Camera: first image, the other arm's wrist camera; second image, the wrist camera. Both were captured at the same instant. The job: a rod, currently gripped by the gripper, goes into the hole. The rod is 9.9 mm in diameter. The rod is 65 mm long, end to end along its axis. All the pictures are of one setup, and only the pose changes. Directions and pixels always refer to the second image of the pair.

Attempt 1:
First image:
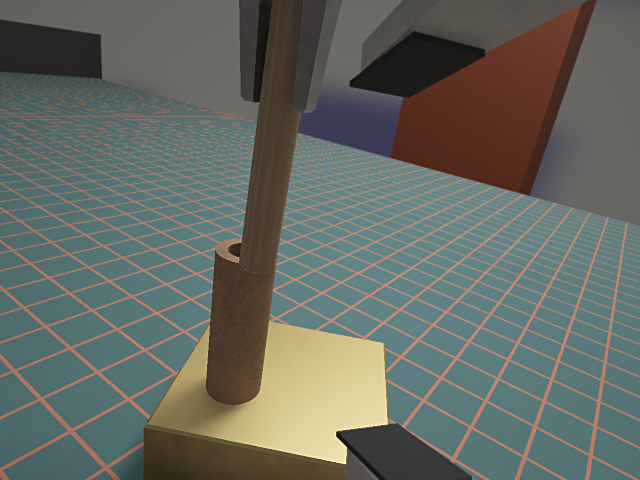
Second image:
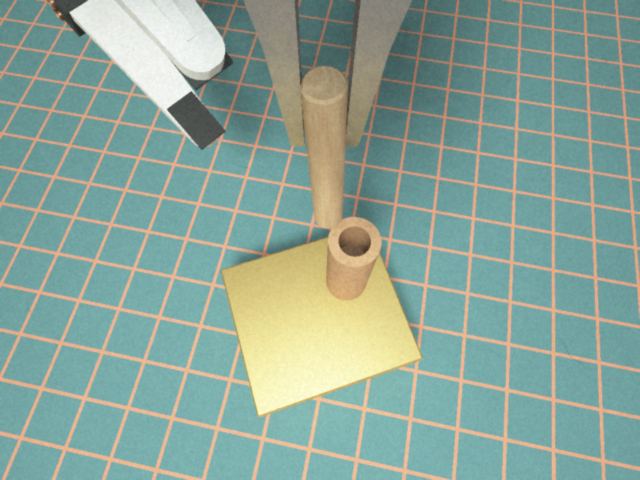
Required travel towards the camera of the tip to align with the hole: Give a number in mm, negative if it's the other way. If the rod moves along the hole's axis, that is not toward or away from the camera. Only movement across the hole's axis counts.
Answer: 7.7
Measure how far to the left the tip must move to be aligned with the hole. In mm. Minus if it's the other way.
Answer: -10.1
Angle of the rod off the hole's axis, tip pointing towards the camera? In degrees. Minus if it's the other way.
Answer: 0

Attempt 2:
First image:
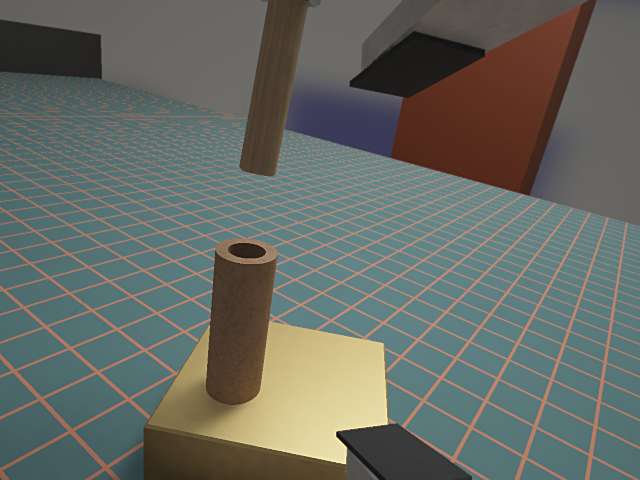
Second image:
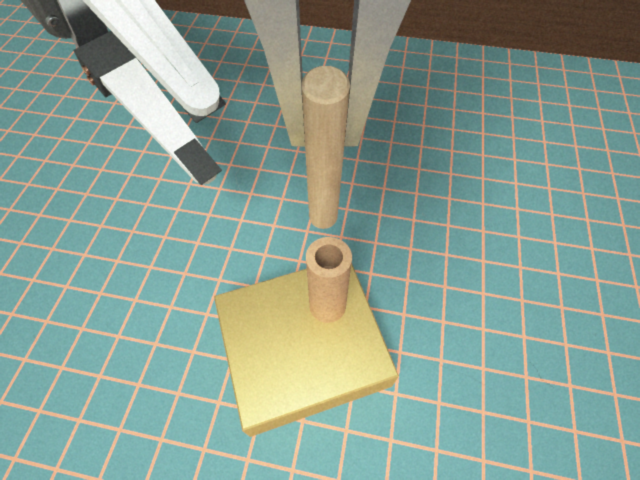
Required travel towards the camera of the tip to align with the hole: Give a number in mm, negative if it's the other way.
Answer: 2.4
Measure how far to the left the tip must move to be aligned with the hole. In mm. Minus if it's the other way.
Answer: -2.2
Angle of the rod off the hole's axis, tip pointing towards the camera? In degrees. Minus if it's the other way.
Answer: -10

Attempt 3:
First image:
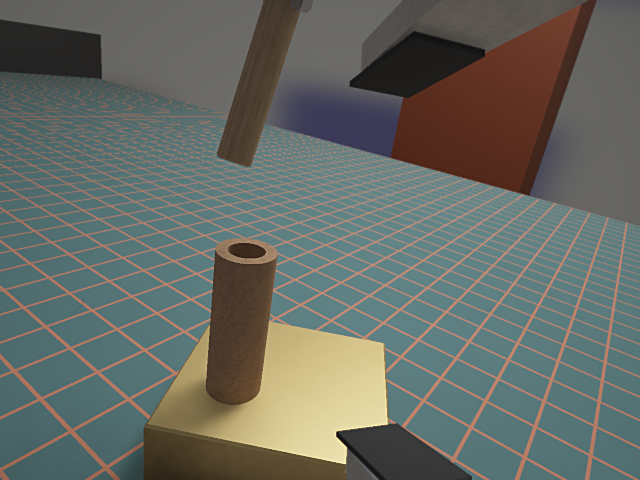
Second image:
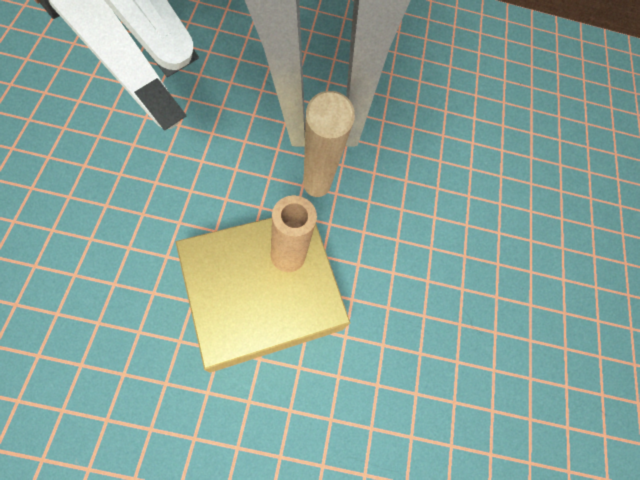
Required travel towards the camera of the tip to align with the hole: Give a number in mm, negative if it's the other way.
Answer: 2.3
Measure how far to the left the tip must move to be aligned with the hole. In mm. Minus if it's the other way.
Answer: 6.1
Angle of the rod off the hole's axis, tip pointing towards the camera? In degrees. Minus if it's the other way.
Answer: -17
